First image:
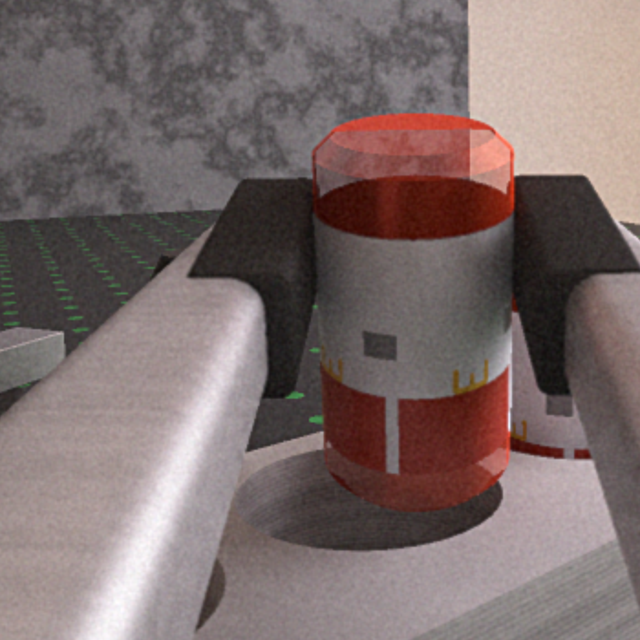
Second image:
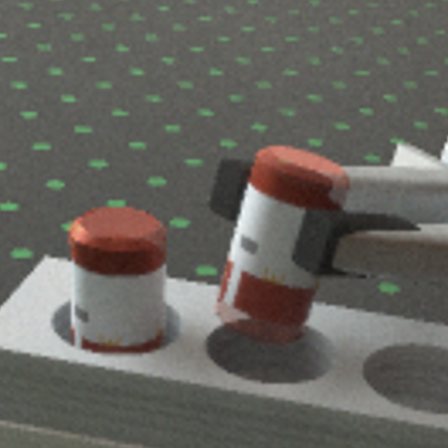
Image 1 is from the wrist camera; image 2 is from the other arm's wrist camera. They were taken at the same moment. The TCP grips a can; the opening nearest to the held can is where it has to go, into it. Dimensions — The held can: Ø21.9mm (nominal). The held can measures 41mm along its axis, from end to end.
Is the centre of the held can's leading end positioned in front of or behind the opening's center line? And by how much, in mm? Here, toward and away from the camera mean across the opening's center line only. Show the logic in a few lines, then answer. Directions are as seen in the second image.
The second image: lower end at (257, 328), opening at (271, 349)
The first image: lower end at (416, 464), opening at (369, 490)
Let g be the gap along the axis, d the offset away from the second image's camera, and s the offset to the right in the second image
s ≈ -3.9 mm
In the second image it looks 4.6 mm out along the axis: 0.87 g + 0.49 d = 4.6
In the first image it looks 2.8 mm out along the axis: 0.93 g - 0.25 d - 0.27 s = 2.8
Solving: g = 3.0 mm, d = 4.1 mm
=> behind, 4.1 mm
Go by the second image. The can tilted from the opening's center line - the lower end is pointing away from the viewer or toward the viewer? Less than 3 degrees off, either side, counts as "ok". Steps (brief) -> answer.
If it were straight, the can would be seen about 62° from end-on
It's seen about 71° from end-on
Its back end leans 71 - 62 = 9° away from the viewer, so its lower end points toward the viewer
=> toward
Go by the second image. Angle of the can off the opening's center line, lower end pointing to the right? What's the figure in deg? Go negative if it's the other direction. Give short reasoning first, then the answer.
Lower end at (257, 328)
30 mm back along its center line: (292, 206)
If it were straight, that would be at (268, 208)
The difference has a component of 24.6 px to the right
At about 4.46 px/mm, that's 24.6 / 4.46 = 5.5 mm
Its back end leans asin(5.5 / 30) = 11° that way, so its lower end points to the left
=> -11
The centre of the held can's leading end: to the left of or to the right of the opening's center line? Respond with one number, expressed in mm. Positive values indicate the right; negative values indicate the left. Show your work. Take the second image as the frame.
Lower end at (257, 328), opening at (271, 349)
Gap along the axis ≈ 3.0 mm
Pushed straight in, it lands at (256, 339)
Its miss has a component of 16.3 px to the left
Scale that way ≈ 4.19 px/mm
Offset = 16.3 / 4.19 = 3.9 mm
=> -3.9
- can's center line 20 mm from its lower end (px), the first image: (414, 310)
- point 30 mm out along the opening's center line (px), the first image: (366, 239)
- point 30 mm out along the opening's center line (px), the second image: (283, 230)
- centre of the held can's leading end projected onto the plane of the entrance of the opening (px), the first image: (417, 488)
